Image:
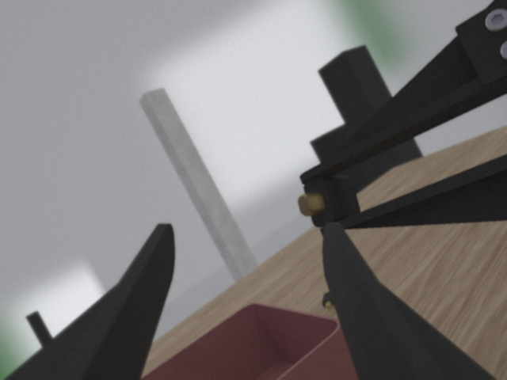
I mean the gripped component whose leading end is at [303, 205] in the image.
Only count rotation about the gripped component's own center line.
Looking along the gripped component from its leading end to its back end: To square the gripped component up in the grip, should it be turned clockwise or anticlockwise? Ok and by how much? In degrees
8 degrees anticlockwise
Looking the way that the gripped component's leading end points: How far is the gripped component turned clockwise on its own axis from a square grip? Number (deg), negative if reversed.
-8
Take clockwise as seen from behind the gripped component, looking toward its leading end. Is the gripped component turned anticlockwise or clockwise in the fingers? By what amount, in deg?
8 degrees anticlockwise
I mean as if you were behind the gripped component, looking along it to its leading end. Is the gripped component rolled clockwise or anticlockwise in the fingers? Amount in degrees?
8 degrees anticlockwise
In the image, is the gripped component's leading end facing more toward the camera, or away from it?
toward
